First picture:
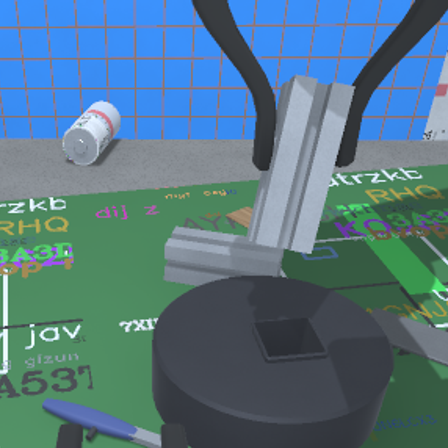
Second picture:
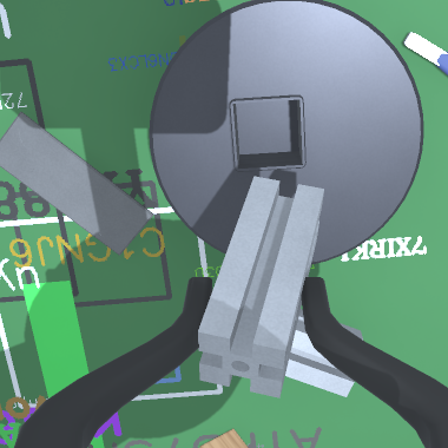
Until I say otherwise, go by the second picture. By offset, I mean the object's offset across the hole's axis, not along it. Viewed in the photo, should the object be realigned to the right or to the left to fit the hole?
Left

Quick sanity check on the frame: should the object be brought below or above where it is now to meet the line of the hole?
Above

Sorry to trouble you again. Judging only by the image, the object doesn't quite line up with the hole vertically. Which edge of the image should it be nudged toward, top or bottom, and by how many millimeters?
Top, 15.3 mm

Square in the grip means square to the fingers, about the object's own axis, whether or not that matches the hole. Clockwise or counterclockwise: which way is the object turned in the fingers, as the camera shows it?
clockwise

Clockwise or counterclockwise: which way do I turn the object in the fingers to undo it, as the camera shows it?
counterclockwise

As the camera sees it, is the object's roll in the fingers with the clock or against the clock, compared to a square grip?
with the clock

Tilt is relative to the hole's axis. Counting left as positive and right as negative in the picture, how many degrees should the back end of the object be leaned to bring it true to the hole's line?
-13°

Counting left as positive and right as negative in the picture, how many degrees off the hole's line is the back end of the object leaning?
13°

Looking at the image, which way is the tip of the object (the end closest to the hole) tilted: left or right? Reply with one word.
right

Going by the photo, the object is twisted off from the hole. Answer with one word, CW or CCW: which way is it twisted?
CW

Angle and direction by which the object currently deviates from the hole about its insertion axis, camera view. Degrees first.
9° clockwise

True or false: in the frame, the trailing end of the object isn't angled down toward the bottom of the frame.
False
